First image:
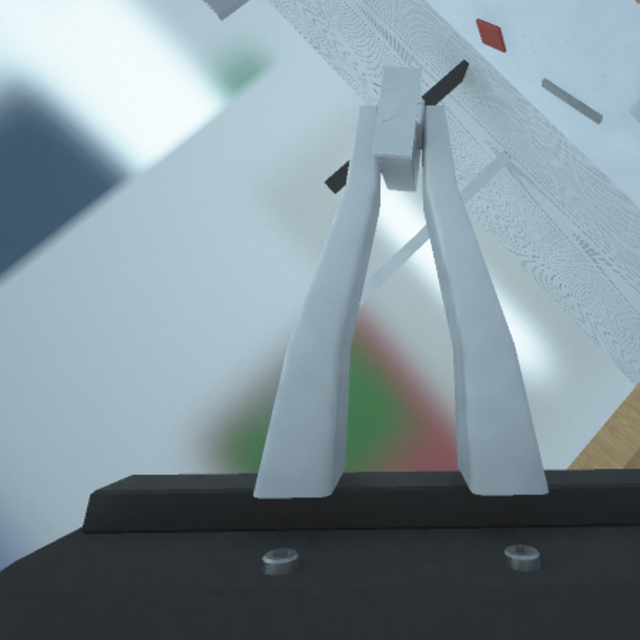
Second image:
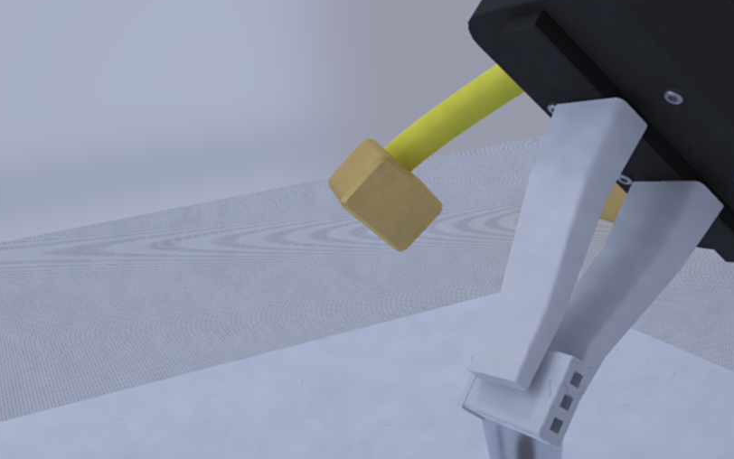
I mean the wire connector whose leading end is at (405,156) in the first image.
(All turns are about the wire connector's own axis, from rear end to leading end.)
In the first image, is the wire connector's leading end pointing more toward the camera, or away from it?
Away

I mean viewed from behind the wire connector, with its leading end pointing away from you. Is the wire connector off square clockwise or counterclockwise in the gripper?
Clockwise

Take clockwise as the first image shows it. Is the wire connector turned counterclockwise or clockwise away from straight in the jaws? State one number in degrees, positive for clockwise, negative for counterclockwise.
7
